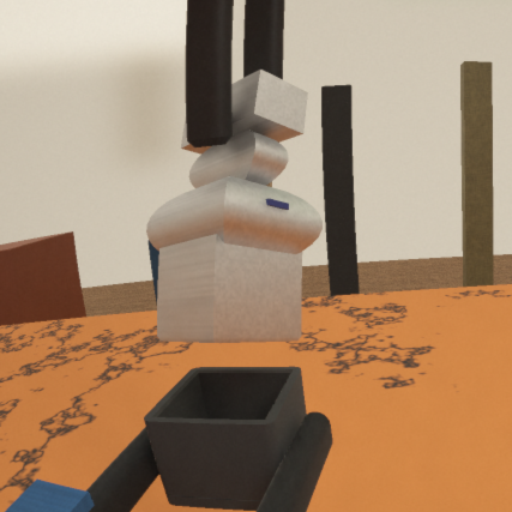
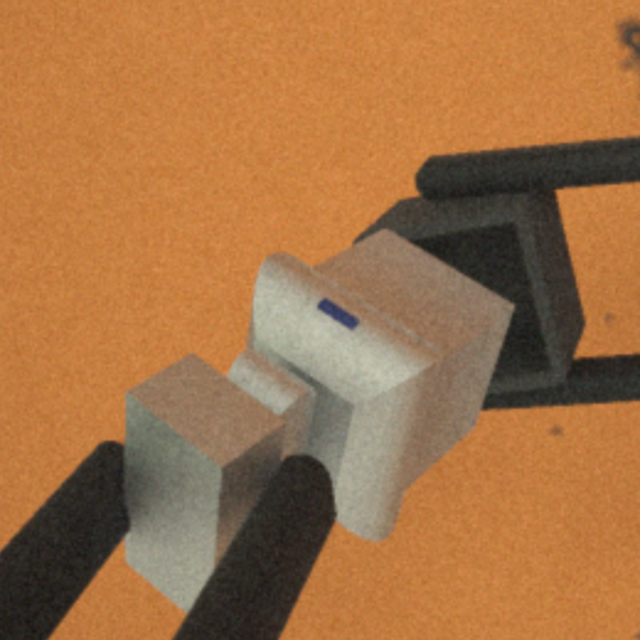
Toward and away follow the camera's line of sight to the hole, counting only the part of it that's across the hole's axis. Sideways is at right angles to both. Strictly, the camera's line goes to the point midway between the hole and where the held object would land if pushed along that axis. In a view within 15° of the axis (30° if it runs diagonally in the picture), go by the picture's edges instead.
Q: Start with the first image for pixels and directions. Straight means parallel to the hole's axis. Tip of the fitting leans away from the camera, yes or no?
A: No
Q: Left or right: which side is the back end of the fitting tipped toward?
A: Right
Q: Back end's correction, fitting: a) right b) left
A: b
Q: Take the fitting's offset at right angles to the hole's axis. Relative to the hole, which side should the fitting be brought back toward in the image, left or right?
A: Left
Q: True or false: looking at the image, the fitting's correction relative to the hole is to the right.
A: False
